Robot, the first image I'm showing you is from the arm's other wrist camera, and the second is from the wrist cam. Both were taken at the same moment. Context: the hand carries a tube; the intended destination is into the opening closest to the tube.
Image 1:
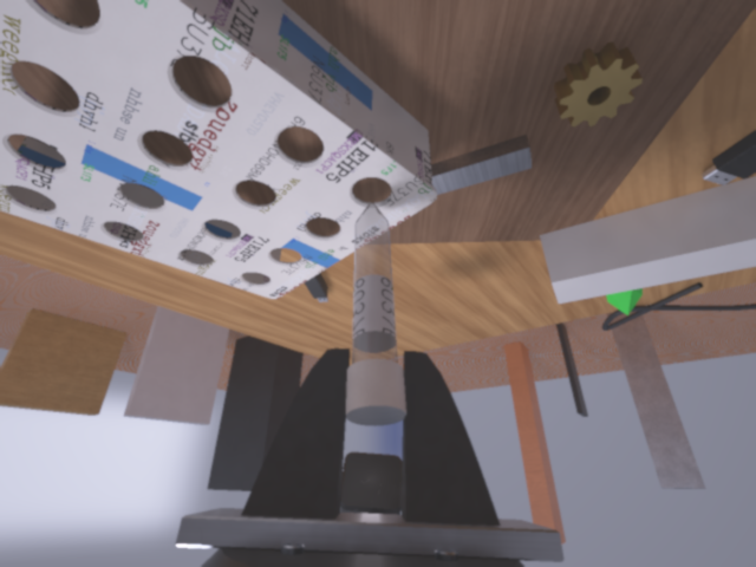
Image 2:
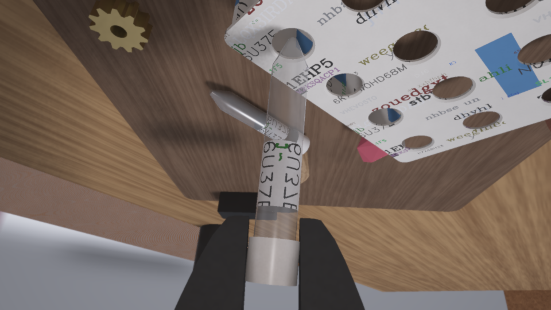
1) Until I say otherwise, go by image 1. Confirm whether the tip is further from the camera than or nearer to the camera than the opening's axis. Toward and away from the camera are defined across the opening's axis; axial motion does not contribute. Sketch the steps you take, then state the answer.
Image 1: tip at [371, 206], opening at [371, 193]
Image 2: tip at [292, 40], opening at [292, 46]
Let g be the gap along the axis, d the offset away from image 1's camera, and s the offset to the right in image 1
s ≈ 0.0 mm
In image 1 it looks 5.5 mm out along the axis: 0.75 g + 0.67 d = 5.5
In image 2 it looks -2.3 mm out along the axis: 0.7 g - 0.72 d - 0.02 s = -2.3
Solving: g = 2.4 mm, d = 5.5 mm
So: further
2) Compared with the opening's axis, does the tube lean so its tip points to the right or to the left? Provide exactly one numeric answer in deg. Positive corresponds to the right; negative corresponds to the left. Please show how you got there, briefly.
Tip at [371, 206]
50 mm back along its center line: [373, 298]
If it were straight, that would be at [370, 311]
The difference has a component of 3.3 px to the right
At about 2.76 px/mm, that's 3.3 / 2.76 = 1.2 mm
Its back end leans asin(1.2 / 50) = 1° that way, so its tip points to the left
So: -1
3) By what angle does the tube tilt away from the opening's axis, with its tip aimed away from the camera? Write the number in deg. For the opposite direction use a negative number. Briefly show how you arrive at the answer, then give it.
If it were straight, the tube would be seen about 50° from end-on
It's seen about 39° from end-on
Its back end leans 50 - 39 = 11° nearer to the camera, so its tip points further from the camera
So: 11
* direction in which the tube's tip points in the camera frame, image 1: [-0.02, -0.78, 0.62]
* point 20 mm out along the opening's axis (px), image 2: [289, 83]
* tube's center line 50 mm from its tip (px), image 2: [281, 159]
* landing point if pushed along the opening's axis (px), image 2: [293, 35]
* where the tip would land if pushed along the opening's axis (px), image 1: [371, 201]
